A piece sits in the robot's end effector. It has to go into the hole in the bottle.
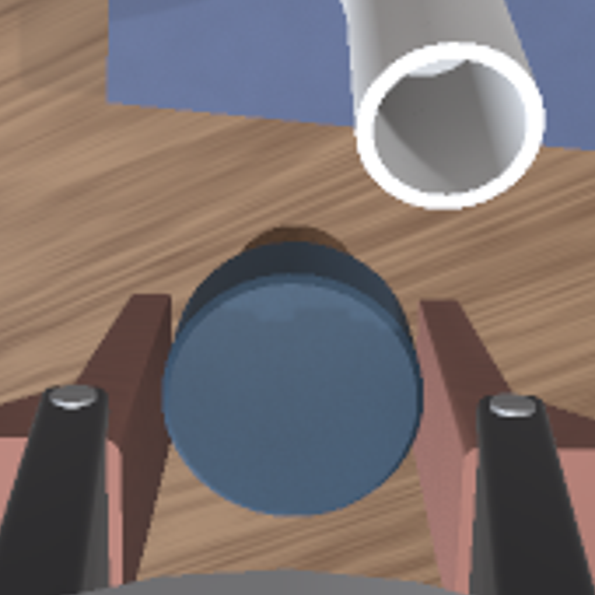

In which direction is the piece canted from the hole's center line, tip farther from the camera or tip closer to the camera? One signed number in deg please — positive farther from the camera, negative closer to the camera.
17.8
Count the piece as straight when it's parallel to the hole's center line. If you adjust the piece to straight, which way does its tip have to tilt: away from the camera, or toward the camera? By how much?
Toward the camera, 17.8 degrees
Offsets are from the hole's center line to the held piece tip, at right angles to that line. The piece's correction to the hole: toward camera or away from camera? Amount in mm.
Toward camera, 24 mm.
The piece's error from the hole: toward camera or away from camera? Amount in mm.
Away from camera, 24 mm.
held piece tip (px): [295, 289]
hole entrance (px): [449, 129]
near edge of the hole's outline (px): [446, 59]
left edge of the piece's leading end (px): [228, 295]
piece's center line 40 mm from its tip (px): [293, 382]
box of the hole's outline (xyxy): [372, 59, 526, 195]
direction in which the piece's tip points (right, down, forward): [0.01, -0.27, 0.96]
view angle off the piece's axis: 18.2 degrees
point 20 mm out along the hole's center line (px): [464, 194]
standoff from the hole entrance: 7 mm
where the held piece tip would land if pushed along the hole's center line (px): [295, 266]
